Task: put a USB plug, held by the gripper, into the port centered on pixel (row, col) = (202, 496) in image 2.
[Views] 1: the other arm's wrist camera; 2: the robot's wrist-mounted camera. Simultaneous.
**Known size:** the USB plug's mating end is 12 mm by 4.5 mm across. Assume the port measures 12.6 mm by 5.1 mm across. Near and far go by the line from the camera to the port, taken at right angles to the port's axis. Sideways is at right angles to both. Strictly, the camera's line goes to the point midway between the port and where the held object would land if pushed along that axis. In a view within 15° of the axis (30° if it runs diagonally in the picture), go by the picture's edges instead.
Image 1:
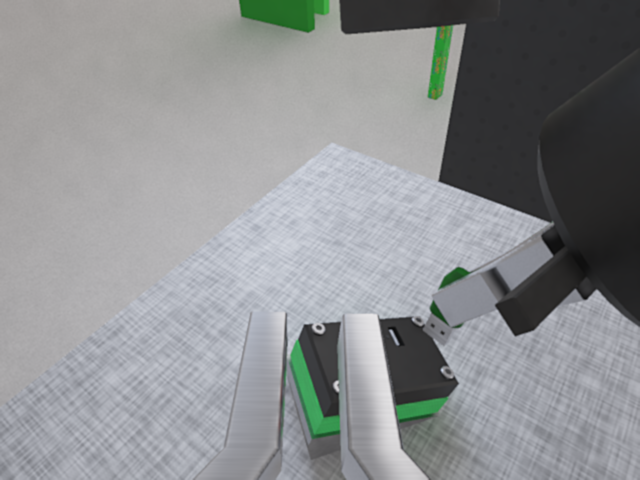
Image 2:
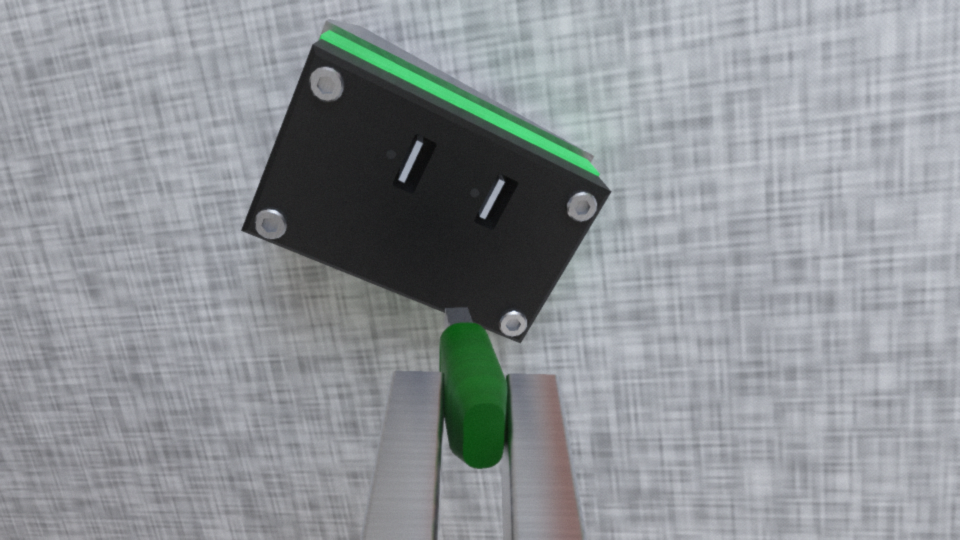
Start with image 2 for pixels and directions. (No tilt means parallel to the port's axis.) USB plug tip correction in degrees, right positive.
5
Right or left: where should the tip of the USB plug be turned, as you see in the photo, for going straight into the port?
right
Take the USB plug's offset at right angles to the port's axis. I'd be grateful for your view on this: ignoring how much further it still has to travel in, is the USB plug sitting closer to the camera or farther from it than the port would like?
farther
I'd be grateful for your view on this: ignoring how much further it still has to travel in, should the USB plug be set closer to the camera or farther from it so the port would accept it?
closer
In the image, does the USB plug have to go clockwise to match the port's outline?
Yes.
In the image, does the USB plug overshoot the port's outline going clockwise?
No.
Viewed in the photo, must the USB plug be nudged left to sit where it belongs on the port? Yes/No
No
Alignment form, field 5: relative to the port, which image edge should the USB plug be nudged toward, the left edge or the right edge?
Right edge
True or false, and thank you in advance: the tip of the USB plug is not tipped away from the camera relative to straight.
False
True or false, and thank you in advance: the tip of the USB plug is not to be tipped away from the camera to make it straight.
True
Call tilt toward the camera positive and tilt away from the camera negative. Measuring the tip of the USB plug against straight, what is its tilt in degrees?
-6°
